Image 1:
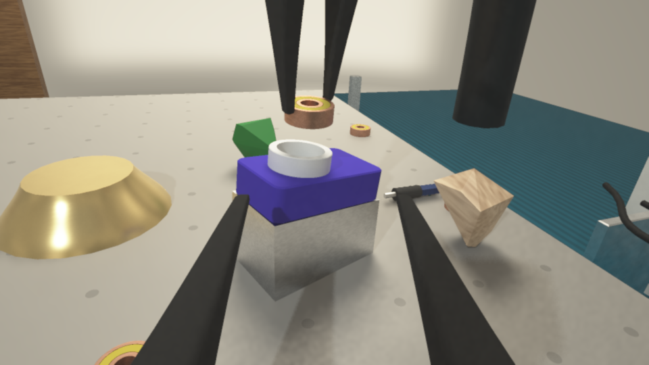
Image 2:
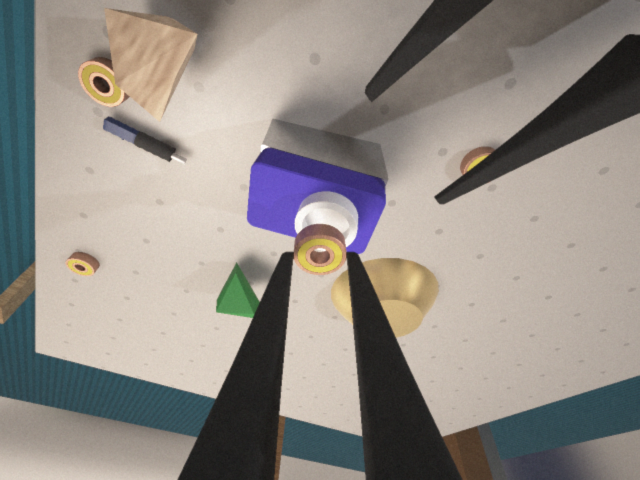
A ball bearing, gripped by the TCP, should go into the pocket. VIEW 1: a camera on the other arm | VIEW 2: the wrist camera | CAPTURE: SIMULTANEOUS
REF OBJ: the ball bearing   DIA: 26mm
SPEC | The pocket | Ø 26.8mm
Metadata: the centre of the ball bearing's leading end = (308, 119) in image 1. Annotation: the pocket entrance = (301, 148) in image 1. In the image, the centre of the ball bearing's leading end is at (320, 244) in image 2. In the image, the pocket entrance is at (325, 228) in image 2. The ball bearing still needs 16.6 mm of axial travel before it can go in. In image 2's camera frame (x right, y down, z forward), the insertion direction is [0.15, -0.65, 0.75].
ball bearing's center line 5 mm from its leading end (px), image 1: (309, 110)
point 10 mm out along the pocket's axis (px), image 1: (302, 130)
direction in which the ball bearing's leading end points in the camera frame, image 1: [-0.08, 0.86, 0.50]
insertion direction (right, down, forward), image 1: [-0.13, 0.92, 0.36]
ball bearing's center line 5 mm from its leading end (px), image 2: (320, 250)
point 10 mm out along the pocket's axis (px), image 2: (323, 240)
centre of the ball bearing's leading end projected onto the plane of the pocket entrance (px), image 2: (324, 224)
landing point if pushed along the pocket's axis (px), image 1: (305, 149)
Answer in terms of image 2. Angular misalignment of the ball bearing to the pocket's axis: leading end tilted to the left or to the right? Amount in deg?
left, 7.9 degrees
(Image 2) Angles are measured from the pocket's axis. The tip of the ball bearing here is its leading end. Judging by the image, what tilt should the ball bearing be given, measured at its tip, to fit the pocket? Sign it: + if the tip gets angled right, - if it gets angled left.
7.9°
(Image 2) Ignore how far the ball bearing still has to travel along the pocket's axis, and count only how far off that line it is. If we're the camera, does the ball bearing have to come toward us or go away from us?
away from us
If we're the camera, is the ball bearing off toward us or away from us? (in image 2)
toward us
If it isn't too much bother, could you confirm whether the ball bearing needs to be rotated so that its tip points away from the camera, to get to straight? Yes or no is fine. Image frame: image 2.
No
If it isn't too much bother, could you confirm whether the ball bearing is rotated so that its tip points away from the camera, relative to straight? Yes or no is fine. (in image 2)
Yes
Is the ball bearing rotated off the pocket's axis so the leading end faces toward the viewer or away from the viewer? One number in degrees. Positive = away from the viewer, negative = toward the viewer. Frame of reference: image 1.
8.4
